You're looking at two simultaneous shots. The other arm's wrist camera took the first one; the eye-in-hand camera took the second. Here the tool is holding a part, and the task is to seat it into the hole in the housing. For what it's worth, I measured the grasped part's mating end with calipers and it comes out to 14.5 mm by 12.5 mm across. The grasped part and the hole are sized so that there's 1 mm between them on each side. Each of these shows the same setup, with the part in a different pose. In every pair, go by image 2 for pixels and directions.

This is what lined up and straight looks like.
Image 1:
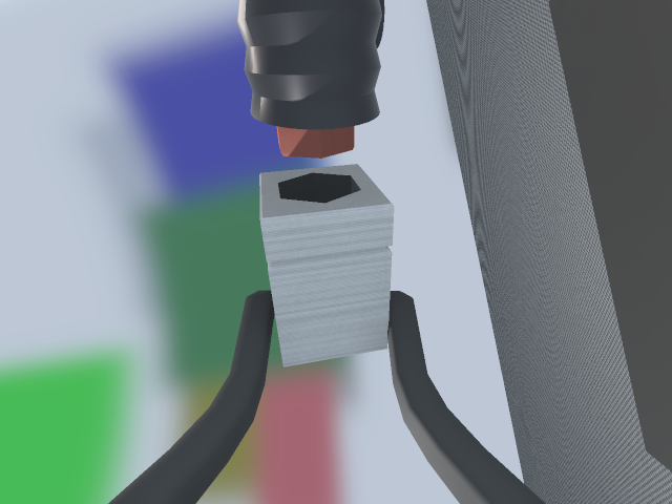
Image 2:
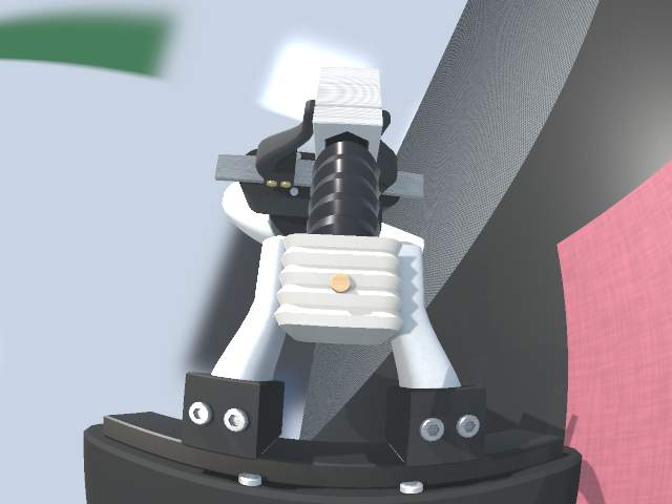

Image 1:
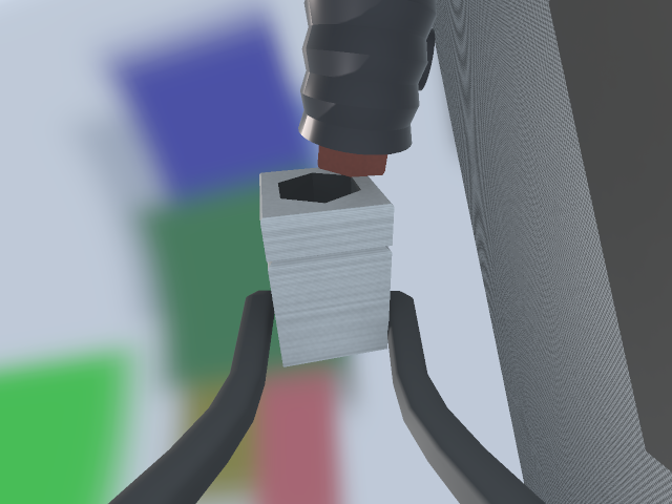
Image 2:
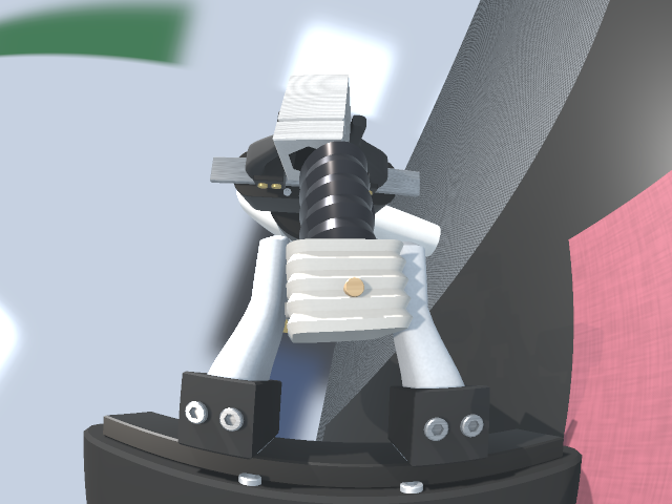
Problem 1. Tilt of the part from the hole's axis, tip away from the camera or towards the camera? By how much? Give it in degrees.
2° away
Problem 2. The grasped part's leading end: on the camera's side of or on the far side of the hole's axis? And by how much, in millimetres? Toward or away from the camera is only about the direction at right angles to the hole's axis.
4.2 mm to the camera's side
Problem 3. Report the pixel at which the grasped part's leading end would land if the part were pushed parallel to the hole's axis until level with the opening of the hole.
[332, 156]

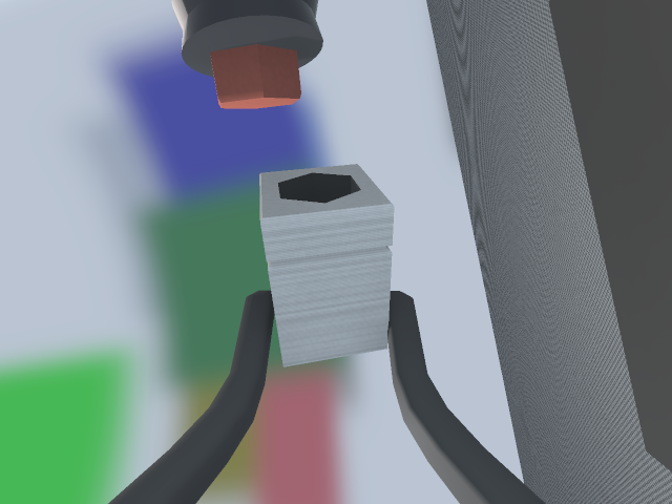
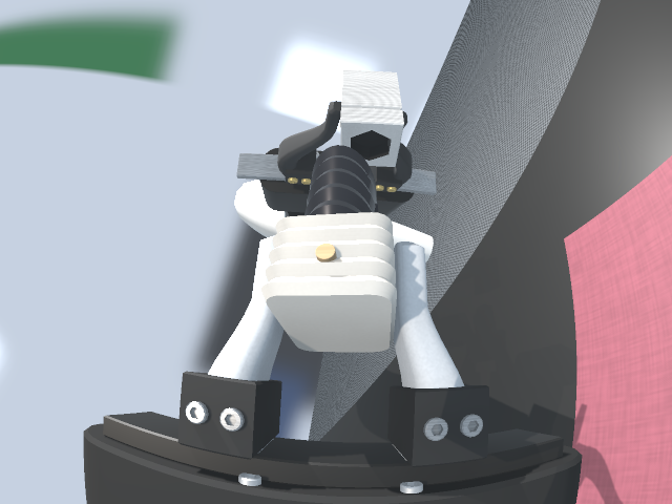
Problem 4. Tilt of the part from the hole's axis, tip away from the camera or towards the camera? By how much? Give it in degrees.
14° away
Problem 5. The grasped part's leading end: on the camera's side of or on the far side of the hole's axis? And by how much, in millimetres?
0.3 mm to the far side
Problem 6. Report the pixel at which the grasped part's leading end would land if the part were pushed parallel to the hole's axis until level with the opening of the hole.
[346, 146]

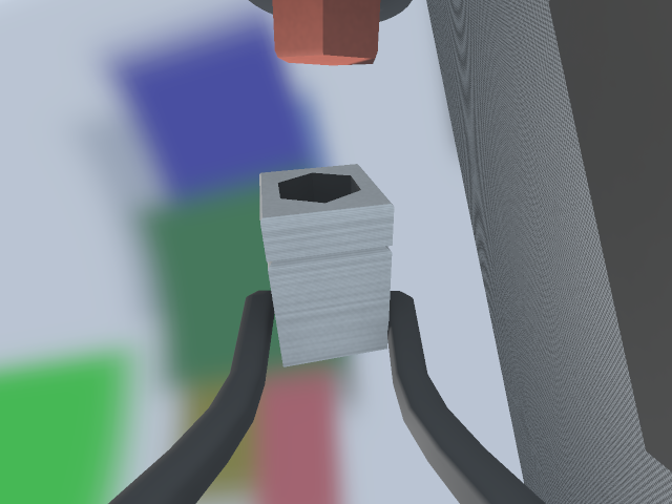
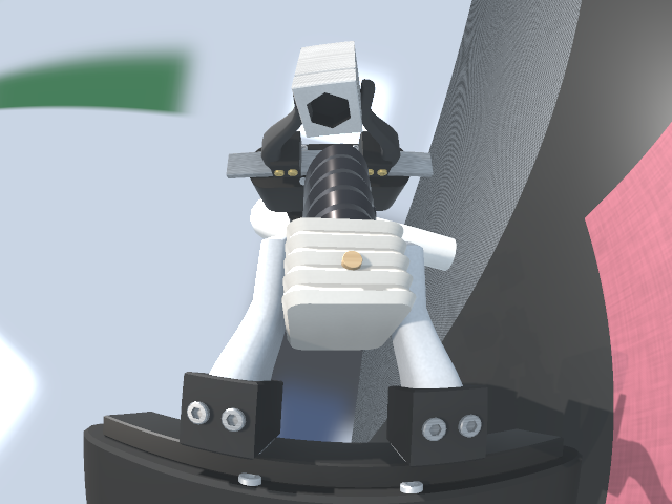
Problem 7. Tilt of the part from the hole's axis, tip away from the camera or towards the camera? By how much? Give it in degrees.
7° away
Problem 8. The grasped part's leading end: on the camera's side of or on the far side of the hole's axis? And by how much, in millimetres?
10.7 mm to the far side
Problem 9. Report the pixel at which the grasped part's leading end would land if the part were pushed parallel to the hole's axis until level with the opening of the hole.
[336, 133]

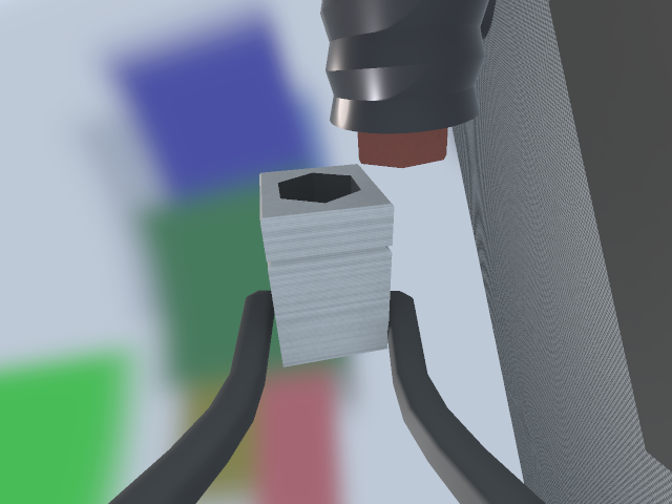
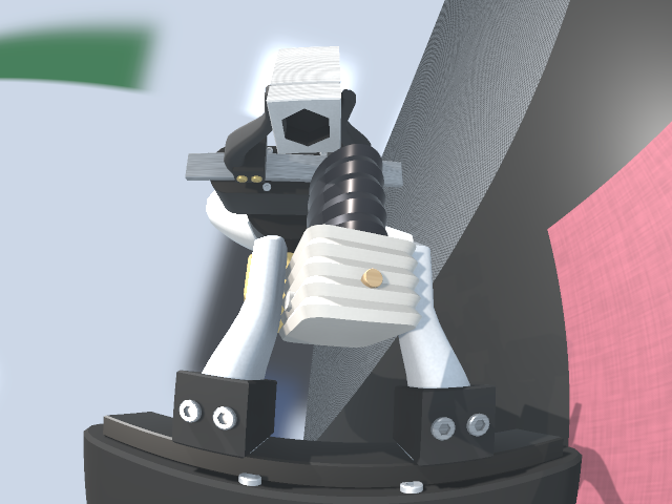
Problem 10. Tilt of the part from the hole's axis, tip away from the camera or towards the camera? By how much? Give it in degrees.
3° away
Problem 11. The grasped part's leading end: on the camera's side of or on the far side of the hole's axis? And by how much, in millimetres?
10.7 mm to the far side
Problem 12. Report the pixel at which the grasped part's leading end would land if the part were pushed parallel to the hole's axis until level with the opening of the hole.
[343, 151]

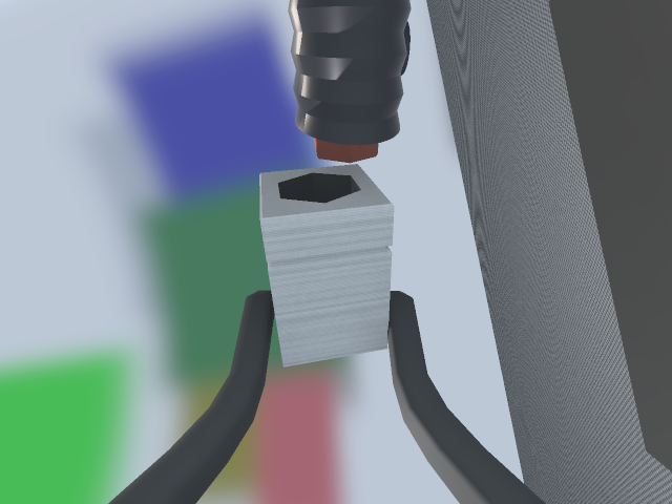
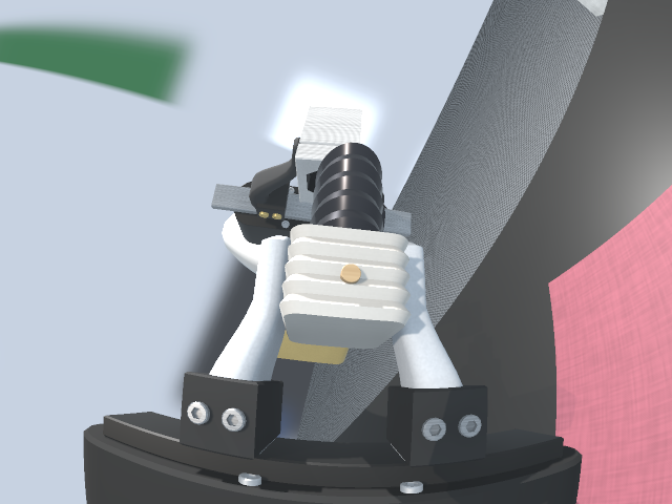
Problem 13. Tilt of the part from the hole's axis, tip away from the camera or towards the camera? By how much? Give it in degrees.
2° towards
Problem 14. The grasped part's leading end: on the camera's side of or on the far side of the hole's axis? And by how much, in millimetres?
11.6 mm to the camera's side
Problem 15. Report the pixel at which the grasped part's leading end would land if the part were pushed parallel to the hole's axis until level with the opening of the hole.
[349, 163]
